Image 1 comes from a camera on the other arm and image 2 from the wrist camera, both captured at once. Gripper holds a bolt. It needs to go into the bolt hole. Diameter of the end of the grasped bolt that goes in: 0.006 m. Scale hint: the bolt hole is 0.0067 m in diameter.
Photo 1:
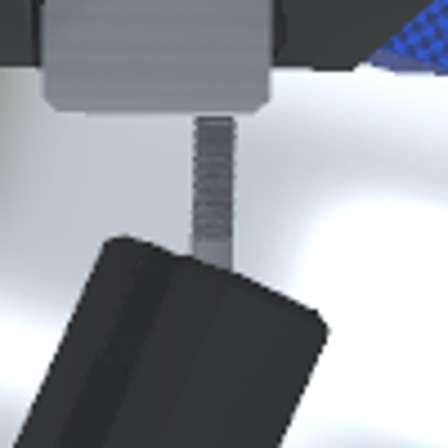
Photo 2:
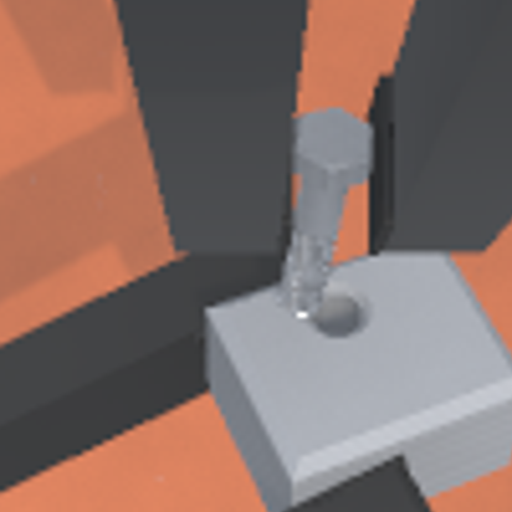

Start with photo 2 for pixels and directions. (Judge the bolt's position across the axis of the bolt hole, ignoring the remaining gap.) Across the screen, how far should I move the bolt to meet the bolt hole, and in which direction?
5 mm to the right
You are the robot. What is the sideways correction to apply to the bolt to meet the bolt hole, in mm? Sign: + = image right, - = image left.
+5 mm
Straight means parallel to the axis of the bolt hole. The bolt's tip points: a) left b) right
a
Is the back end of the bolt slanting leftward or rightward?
It slants rightward.
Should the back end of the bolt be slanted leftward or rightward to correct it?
It should be slanted leftward.
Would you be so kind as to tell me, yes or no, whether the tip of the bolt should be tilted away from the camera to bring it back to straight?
Yes
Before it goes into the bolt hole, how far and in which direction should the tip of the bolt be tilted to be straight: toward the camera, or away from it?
3° away from the camera
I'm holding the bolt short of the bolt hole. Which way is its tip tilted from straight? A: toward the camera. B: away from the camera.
A
